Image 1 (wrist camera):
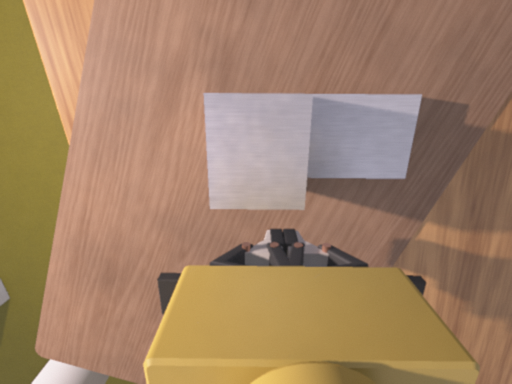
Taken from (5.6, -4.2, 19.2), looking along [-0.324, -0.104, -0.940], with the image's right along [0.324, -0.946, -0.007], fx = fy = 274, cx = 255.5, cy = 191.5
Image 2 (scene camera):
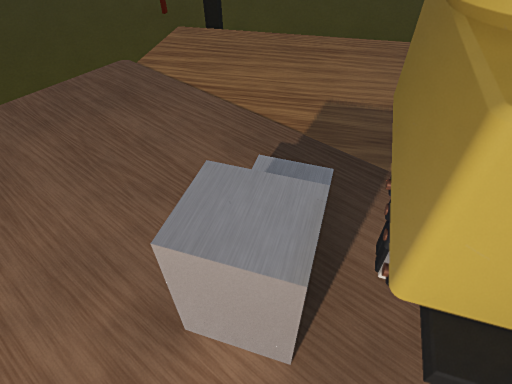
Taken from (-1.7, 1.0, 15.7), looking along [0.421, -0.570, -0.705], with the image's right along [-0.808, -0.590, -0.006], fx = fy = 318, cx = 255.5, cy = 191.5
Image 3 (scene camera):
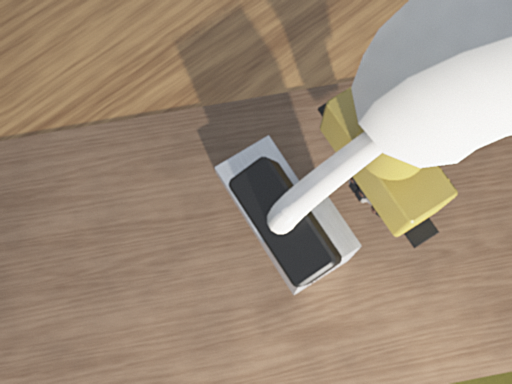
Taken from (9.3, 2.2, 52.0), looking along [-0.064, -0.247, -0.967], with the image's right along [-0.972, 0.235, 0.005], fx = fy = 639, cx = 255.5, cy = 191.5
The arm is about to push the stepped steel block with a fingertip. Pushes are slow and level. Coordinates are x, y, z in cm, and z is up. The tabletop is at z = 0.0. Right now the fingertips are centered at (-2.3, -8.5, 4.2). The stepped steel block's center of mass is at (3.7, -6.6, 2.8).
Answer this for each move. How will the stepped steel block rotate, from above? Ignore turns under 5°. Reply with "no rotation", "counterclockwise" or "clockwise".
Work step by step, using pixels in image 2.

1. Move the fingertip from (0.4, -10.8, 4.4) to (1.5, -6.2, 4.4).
Center of mass: (260, 244)
Path: (365, 200) to (297, 253)
Looking along the push, its line passes 2.2 cm left of the center of mass.
Pushing on the left turns it clockwise.
Answer: clockwise
